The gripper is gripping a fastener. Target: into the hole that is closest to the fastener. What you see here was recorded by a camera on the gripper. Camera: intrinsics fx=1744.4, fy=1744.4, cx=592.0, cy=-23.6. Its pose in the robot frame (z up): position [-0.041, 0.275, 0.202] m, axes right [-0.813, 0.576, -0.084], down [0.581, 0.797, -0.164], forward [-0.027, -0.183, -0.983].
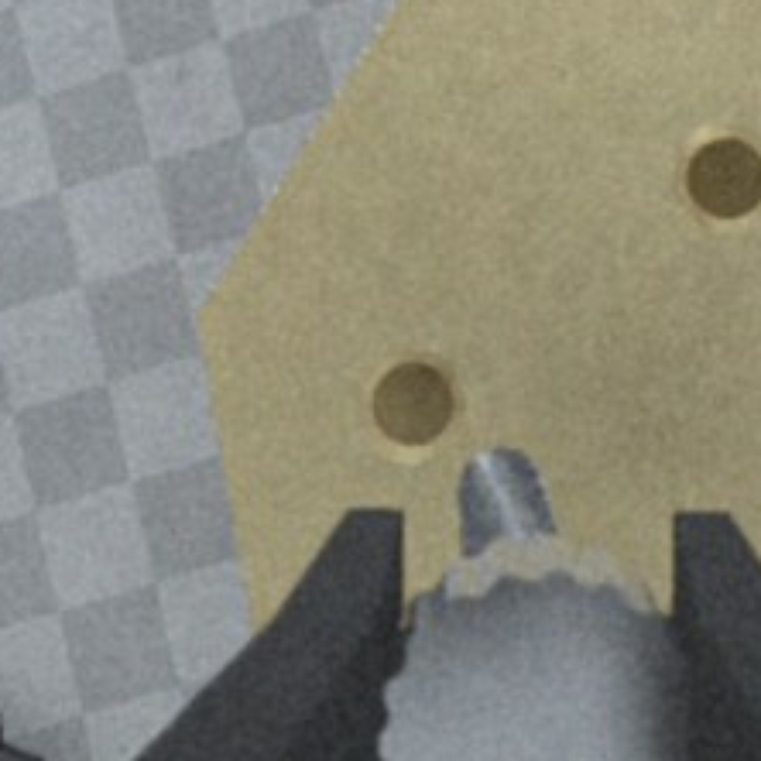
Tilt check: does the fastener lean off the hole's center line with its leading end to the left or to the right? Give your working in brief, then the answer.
Leading end at [500, 489]
30 mm back along its center line: [521, 612]
If it were straight, that would be at [442, 542]
The difference has a component of 77.2 px to the right
At about 14.02 px/mm, that's 77.2 / 14.02 = 5.5 mm
Its back end leans asin(5.5 / 30) = 11° that way, so its leading end points to the left
=> Left

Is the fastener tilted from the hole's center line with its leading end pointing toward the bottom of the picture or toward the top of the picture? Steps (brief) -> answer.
Leading end at [500, 489]
30 mm back along its center line: [521, 612]
If it were straight, that would be at [442, 542]
The difference has a component of 71.0 px toward the bottom of the picture
At about 14.75 px/mm, that's 71.0 / 14.75 = 4.8 mm
Its back end leans asin(4.8 / 30) = 9° that way, so its leading end points toward the top of the picture
=> Up

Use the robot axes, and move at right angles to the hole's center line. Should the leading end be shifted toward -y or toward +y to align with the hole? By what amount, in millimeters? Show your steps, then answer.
Move to the right ≈ -12.0 mm, along [-0.82, 0.58, 0.00]
Move toward the bottom of the picture ≈ -5.6 mm, along [0.58, 0.82, 0.00]
y: -12.0 × 0.58 + -5.6 × 0.82 = -11.6 mm
=> -y, 11.6 mm

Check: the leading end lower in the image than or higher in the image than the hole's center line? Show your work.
Leading end at [500, 489], hole at [410, 405]
Gap along the axis ≈ 20.6 mm
Pushed straight in, it lands at [528, 463]
Its miss has a component of 57.7 px toward the bottom of the picture
Scale that way ≈ 10.31 px/mm
Offset = 57.7 / 10.31 = 5.6 mm
=> Lower

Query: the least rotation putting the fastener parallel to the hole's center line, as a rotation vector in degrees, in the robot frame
[14, 3, 0]

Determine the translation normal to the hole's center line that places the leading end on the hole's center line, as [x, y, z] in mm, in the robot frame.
[6.6, -11.5, 0.0]
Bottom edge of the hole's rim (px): [409, 448]
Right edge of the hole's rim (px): [451, 405]
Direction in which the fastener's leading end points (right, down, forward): [-0.10, 0.00, 0.99]
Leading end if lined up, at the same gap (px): [366, 423]
